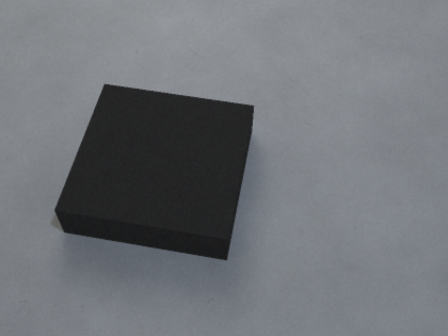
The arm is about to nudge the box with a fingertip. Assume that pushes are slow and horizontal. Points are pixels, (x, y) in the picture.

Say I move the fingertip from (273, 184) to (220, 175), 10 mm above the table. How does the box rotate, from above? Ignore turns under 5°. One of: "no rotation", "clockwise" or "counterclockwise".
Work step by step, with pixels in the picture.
In the picture, it goes mostly left.
The center of mass is at (162, 167).
The push's line passes through the center of mass.
Pushing left, through the center of mass, slides it with almost no turn.
Answer: no rotation
